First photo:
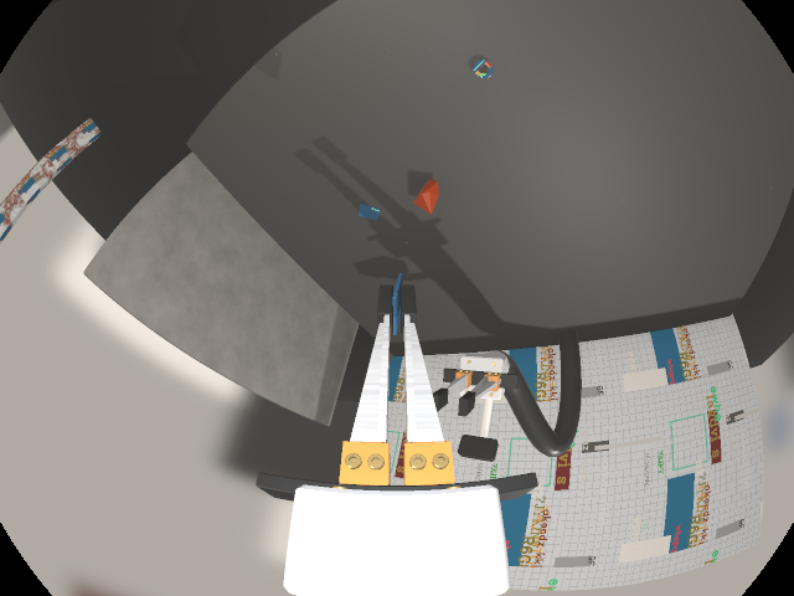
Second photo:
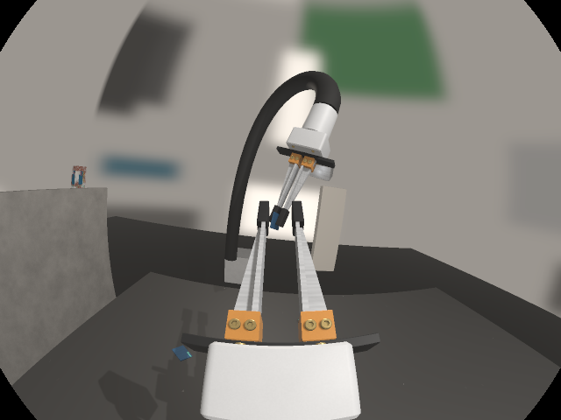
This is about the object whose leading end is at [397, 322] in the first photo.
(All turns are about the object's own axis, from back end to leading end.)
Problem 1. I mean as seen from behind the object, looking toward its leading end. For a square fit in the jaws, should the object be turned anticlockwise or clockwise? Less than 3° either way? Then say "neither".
anticlockwise
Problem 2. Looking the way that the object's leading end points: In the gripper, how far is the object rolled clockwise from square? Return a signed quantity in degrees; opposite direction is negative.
9.5
